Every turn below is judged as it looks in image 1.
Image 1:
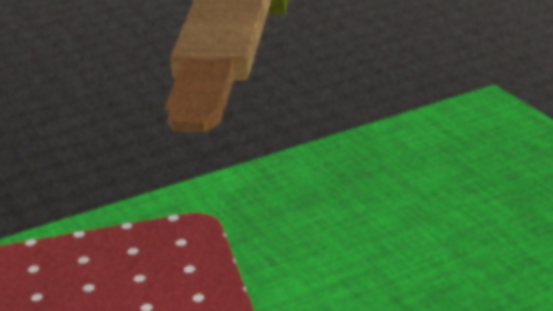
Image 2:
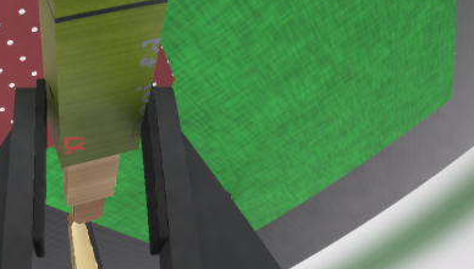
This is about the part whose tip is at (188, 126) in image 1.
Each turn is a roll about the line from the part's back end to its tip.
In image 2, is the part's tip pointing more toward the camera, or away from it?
Away
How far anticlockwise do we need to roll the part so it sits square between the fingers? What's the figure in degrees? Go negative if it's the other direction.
15
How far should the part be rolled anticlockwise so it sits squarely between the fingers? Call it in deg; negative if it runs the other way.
15
